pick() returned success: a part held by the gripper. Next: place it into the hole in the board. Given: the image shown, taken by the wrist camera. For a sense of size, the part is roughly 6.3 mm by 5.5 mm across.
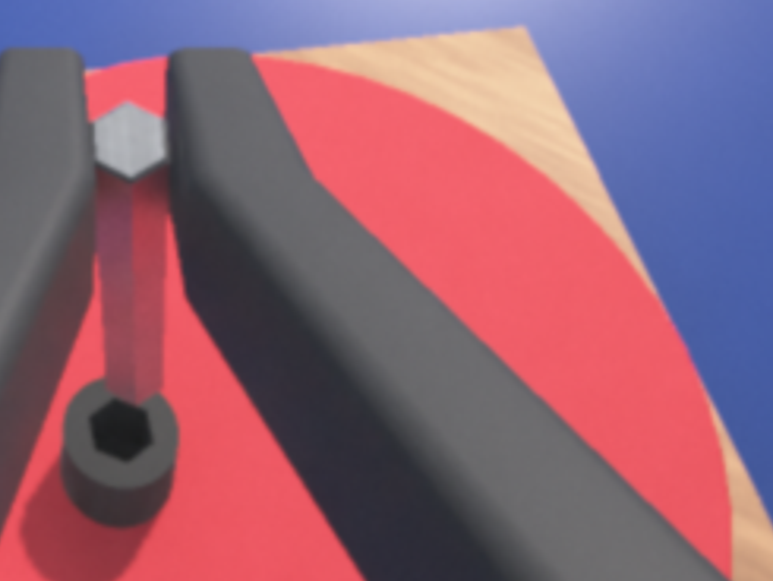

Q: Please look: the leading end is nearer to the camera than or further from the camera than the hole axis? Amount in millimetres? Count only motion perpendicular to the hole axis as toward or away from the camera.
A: 0.1 mm nearer

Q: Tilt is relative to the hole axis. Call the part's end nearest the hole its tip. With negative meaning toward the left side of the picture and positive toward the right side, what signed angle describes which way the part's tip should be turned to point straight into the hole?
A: -2°

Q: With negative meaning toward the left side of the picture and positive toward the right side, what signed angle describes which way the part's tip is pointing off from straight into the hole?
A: +2°

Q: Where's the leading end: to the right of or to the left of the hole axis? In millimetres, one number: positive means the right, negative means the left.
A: 0.7

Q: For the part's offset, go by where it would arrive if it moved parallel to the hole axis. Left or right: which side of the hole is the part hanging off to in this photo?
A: right

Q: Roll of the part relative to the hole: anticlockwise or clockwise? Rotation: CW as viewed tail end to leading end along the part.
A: clockwise

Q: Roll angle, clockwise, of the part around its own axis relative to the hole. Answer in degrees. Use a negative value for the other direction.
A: 7

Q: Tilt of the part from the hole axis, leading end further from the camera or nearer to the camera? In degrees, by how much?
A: 13° further

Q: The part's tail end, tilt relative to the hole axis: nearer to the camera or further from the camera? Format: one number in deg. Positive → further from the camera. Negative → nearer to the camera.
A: -13

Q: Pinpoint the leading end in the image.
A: [133, 373]

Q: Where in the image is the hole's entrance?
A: [120, 429]

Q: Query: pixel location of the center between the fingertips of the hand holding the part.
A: [123, 116]

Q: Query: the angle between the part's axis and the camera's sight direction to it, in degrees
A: 17

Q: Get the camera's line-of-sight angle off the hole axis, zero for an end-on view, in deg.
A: 28

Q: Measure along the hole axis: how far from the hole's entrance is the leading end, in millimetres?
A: 11.3 mm

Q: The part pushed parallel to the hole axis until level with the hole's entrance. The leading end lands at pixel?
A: [127, 431]

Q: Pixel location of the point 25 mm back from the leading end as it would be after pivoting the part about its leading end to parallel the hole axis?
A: [149, 222]

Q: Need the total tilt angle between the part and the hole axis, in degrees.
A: 13
